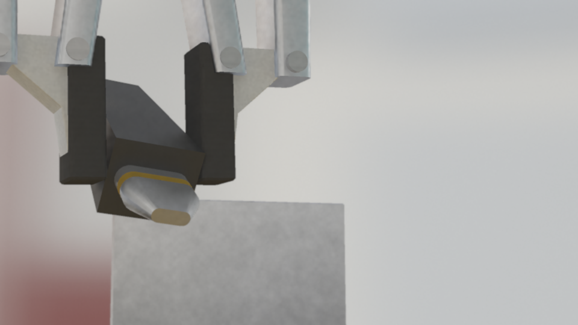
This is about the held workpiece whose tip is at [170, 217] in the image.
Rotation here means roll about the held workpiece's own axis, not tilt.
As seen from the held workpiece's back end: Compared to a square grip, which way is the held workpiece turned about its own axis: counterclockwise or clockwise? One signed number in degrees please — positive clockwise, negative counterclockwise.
-8
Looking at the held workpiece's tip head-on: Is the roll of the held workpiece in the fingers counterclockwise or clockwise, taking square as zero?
clockwise
